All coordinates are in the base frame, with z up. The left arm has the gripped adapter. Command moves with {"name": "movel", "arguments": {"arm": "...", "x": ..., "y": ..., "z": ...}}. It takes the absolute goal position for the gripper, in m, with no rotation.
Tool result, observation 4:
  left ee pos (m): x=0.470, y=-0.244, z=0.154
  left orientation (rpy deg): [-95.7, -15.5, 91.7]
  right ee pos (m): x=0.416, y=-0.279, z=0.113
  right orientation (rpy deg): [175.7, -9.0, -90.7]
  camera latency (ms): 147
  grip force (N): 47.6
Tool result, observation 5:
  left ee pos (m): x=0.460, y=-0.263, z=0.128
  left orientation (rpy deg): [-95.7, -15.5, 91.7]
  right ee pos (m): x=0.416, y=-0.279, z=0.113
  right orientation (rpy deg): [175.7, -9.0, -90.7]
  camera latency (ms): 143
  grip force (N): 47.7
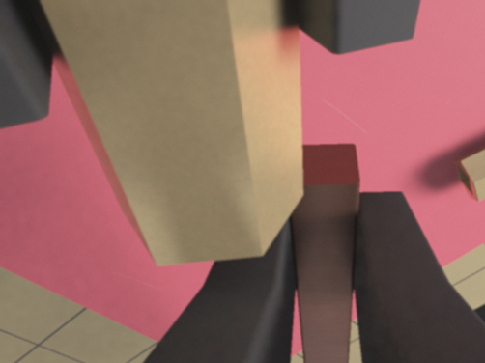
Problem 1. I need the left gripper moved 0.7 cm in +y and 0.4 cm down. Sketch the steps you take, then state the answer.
Now at x=0.460, y=-0.263, z=0.128
Move by x=0.000, y=0.007, z=-0.004
x: 0.460 + 0.000 = 0.460
y: -0.263 + 0.007 = -0.256
z: 0.128 - 0.004 = 0.124
Answer: {"name": "movel", "arguments": {"arm": "left", "x": 0.460, "y": -0.256, "z": 0.124}}

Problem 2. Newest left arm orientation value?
[-95.7, -15.5, 91.7]
